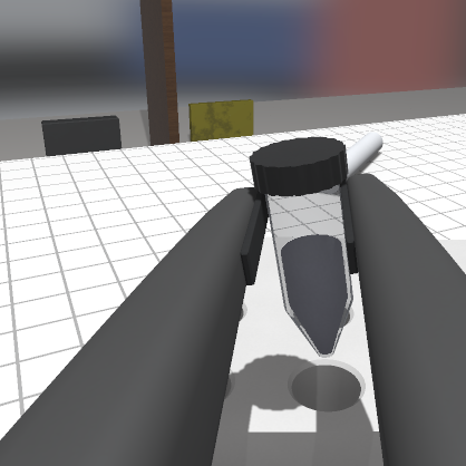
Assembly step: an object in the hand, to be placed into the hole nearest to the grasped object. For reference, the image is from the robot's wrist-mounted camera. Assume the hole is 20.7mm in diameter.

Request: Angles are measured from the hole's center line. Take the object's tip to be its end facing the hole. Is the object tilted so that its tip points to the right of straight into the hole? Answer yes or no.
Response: yes
